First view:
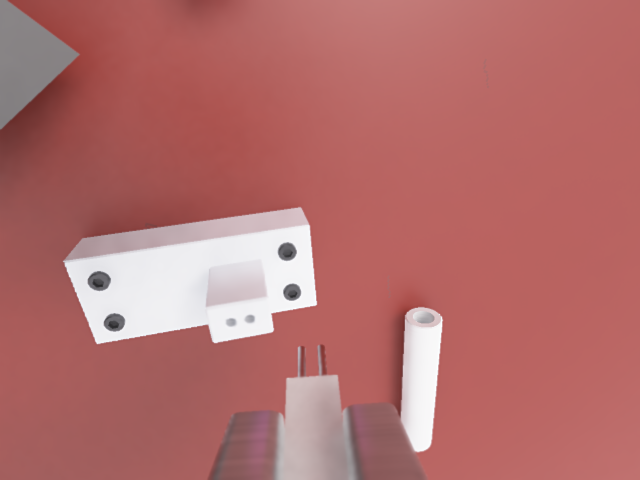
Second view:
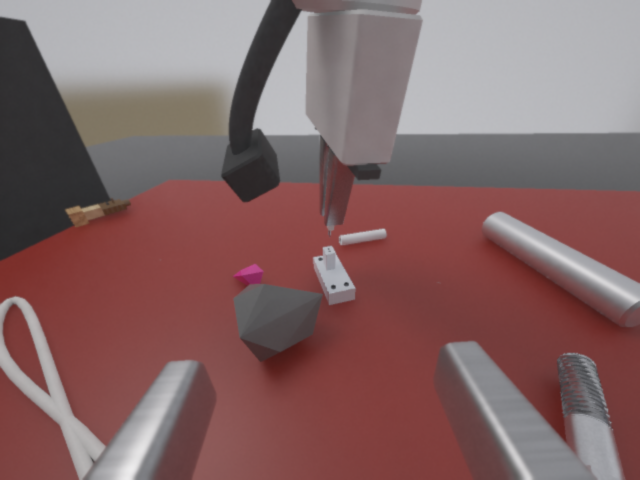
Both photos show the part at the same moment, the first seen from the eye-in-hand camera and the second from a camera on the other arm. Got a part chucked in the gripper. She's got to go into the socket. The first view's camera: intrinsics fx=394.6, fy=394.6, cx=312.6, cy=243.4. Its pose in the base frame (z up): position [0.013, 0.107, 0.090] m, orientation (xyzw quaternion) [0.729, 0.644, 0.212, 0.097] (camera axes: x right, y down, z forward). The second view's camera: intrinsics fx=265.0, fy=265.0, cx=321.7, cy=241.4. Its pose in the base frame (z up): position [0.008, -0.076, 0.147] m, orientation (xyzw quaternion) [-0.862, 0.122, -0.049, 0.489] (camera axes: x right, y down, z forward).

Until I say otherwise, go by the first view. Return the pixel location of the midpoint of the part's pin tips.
(311, 348)

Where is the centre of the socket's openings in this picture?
(240, 321)

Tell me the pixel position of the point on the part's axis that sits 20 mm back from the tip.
(315, 454)

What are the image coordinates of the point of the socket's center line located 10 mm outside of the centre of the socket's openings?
(241, 357)

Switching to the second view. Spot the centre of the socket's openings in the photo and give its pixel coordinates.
(329, 250)

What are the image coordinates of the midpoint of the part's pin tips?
(329, 235)

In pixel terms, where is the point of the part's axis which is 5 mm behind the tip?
(329, 230)

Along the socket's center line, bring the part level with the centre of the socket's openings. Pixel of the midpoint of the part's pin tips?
(329, 242)

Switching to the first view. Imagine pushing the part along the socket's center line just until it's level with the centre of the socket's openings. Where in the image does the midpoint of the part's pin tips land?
(305, 325)

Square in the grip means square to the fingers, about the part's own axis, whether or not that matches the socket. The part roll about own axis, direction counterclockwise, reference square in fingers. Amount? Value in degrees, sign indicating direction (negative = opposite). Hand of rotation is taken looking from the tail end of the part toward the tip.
0

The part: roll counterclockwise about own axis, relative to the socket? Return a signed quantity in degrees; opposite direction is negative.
-1

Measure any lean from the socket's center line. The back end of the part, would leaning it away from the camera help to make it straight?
No

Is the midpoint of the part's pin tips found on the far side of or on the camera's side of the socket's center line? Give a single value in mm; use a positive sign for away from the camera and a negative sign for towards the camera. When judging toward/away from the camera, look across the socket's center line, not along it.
4

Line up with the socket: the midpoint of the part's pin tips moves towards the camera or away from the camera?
Towards

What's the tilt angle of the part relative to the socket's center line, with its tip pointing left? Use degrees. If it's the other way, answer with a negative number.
-9

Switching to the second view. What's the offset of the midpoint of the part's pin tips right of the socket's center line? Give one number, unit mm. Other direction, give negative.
0
